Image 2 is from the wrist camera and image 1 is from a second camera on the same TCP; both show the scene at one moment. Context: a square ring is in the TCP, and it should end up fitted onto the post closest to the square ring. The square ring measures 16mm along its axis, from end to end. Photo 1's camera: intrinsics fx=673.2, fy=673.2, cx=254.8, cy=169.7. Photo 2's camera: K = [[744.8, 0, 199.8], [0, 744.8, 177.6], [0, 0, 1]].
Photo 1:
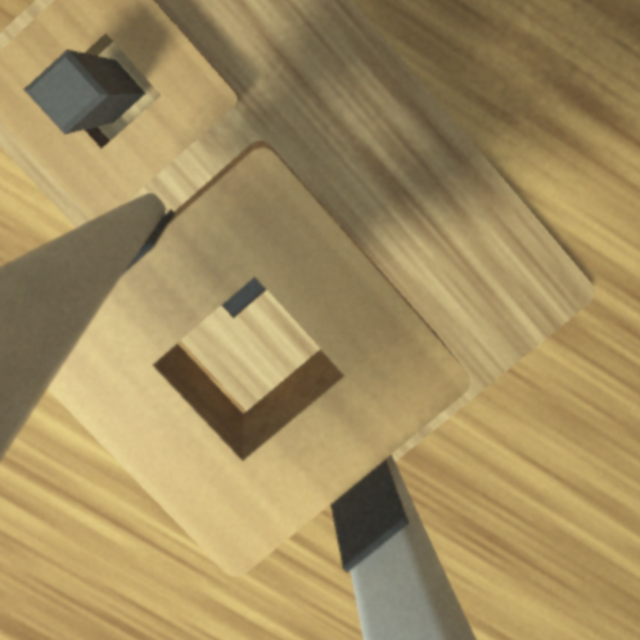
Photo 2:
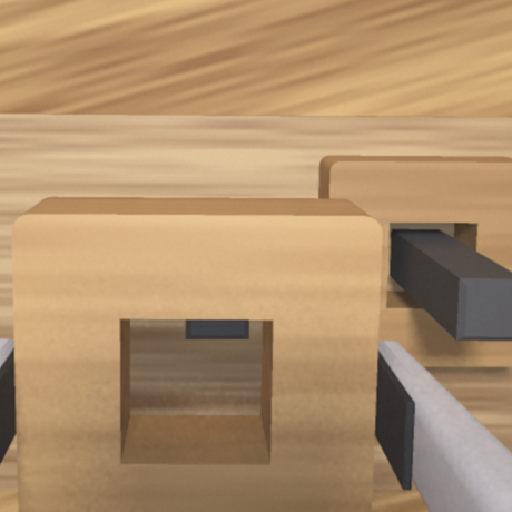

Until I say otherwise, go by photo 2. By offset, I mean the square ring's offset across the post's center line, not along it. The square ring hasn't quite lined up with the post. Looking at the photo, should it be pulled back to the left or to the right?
It should be pulled back to the right.

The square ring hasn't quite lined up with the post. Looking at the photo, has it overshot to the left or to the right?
It has overshot to the left.
